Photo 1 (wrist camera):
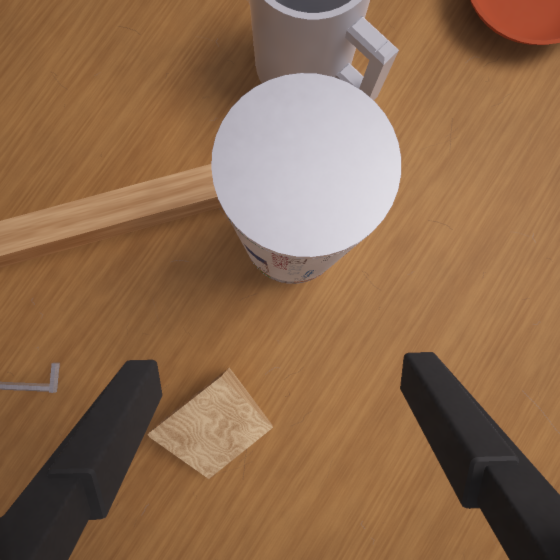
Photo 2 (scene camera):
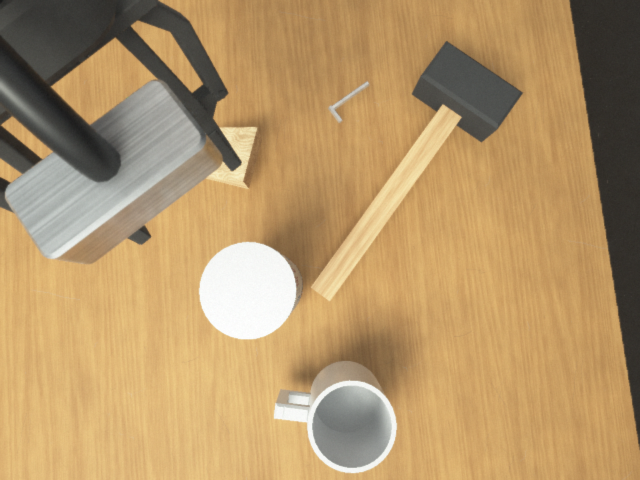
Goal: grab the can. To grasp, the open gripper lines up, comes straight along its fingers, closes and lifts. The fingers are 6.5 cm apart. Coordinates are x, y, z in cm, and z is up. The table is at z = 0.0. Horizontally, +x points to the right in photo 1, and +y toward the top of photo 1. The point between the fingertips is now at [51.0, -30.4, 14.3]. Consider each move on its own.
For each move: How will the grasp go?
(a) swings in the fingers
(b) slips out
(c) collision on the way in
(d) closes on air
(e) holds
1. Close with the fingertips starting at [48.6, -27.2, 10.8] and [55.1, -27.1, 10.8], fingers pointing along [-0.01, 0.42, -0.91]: b
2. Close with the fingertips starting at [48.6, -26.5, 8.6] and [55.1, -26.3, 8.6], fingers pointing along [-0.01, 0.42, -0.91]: b
